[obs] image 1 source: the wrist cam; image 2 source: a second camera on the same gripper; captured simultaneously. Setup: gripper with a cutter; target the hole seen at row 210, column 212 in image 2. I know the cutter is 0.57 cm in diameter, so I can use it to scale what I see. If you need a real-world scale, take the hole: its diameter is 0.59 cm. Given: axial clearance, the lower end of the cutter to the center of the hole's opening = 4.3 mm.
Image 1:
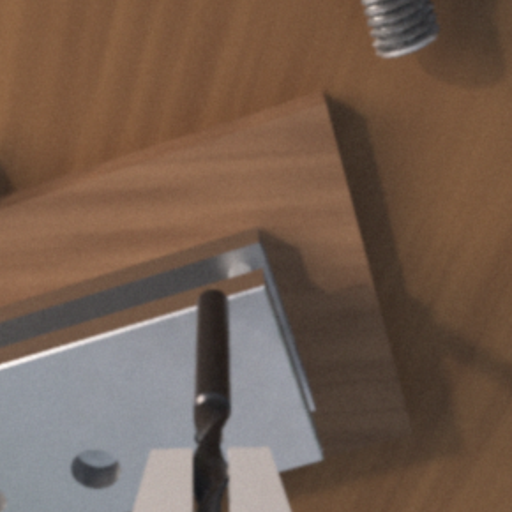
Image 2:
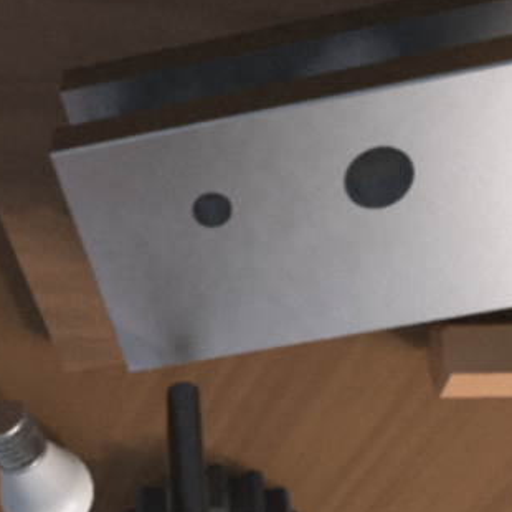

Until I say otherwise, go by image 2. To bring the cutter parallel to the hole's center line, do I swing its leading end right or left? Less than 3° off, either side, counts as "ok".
ok
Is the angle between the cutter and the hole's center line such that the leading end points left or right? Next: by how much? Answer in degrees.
1° left
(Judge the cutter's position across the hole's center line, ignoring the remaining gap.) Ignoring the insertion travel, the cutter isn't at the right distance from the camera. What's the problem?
It's too far from the camera.
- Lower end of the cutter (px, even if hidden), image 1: (213, 302)
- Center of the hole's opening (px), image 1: (209, 437)
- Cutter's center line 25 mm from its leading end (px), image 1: (212, 379)
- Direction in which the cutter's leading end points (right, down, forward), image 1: [-0.04, -0.61, 0.79]
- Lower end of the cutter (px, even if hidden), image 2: (183, 391)
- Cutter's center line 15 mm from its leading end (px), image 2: (185, 456)
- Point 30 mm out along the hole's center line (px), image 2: (220, 344)
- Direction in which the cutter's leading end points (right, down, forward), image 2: [-0.05, -0.72, 0.69]
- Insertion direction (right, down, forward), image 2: [-0.03, -0.73, 0.68]
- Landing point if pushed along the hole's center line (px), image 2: (182, 374)
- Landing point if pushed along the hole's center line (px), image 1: (212, 290)
